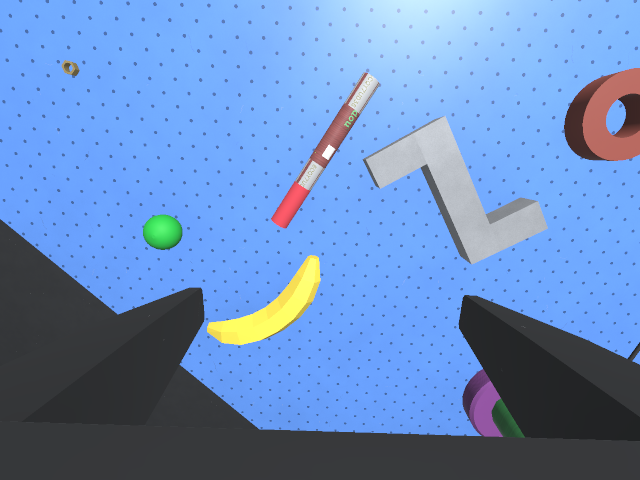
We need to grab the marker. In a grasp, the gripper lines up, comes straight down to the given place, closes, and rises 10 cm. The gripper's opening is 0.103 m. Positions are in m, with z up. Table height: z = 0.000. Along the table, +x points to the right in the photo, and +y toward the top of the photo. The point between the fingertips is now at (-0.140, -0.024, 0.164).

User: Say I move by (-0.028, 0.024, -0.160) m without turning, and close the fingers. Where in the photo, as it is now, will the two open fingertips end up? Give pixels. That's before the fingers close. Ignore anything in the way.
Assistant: (238, 194) and (354, 197)

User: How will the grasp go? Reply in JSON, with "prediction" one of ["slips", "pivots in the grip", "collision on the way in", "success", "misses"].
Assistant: {"prediction": "success"}
